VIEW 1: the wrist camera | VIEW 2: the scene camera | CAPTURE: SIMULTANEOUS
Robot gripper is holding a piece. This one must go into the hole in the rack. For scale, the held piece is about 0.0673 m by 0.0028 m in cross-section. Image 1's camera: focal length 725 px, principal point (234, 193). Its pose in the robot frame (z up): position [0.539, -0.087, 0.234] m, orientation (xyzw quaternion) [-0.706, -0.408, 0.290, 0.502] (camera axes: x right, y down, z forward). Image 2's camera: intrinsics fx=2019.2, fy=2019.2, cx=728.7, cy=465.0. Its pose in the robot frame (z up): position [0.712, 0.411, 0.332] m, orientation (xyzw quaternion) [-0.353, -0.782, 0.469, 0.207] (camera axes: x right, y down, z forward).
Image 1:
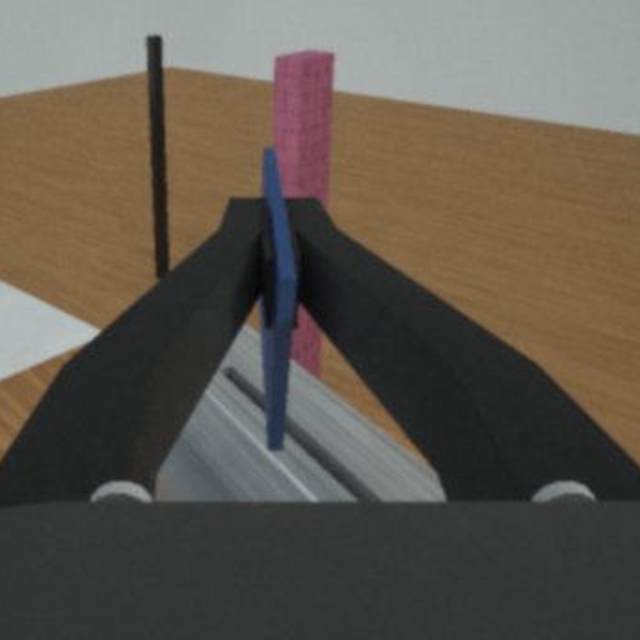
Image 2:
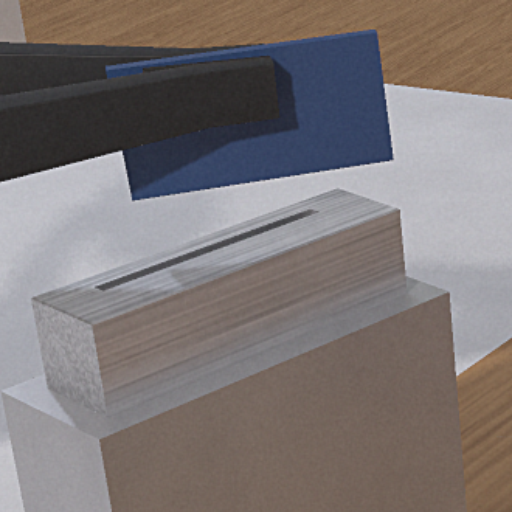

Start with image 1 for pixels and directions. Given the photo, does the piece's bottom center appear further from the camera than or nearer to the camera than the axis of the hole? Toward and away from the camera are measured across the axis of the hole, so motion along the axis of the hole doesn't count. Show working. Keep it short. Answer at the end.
Image 1: bottom at (267, 345), hole at (309, 445)
Image 2: bottom at (264, 178), hole at (211, 247)
Let g be the gap along the axis, d the offset away from image 1's camera, and s the offset to the right in image 1
s ≈ -9.6 mm
In image 1 it looks 20.2 mm out along the axis: 0.79 g + 0.62 d + 0.02 s = 20.2
In image 2 it looks 15.7 mm across the axis (right is positive): 1.0 d - 0.04 s = 15.7
Solving: g = 13.8 mm, d = 15.3 mm
Answer: further
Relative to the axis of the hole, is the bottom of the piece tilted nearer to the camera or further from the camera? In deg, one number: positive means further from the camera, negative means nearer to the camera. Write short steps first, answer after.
Bottom at (267, 345)
30 mm back along its center line: (275, 221)
If it were straight, that would be at (269, 218)
The difference has a component of 2.0 px nearer to the camera
At about 1.76 px/mm, that's 2.0 / 1.76 = 1.1 mm
Its upper end leans asin(1.1 / 30) = 2° that way, so its bottom points further from the camera
Answer: 2
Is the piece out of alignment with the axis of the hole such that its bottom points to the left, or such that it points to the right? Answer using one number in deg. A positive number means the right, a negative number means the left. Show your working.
Bottom at (267, 345)
30 mm back along its center line: (275, 221)
If it were straight, that would be at (269, 218)
The difference has a component of 6.0 px to the right
At about 4.85 px/mm, that's 6.0 / 4.85 = 1.2 mm
Its upper end leans asin(1.2 / 30) = 2° that way, so its bottom points to the left
Answer: -2
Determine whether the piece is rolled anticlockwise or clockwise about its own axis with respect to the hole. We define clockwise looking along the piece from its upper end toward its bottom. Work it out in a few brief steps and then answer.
Across its bottom, its midline runs from (261, 345) to (273, 345)
Matched to the hole, that would run from (262, 346) to (272, 343)
So it's rolled about 32° clockwise
Answer: clockwise
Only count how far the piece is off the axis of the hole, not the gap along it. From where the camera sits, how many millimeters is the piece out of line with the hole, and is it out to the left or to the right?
9.6 mm, to the left
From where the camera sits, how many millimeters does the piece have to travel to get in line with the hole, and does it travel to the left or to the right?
9.6 mm, to the right
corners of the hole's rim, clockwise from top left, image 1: (217, 369), (231, 365), (441, 554), (425, 563)
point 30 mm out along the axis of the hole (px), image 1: (315, 316)
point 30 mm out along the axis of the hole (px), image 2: (196, 136)
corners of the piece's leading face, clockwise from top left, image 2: (132, 197), (391, 156), (393, 160), (132, 201)
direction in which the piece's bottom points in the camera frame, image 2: [0.04, 0.86, 0.52]
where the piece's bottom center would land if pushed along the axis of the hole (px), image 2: (270, 229)
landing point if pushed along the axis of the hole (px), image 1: (266, 399)
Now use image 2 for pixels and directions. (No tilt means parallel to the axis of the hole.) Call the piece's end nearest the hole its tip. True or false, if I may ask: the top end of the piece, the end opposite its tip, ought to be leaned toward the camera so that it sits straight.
False
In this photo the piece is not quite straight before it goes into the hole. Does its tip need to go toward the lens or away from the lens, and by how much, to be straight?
Toward the lens, 2°
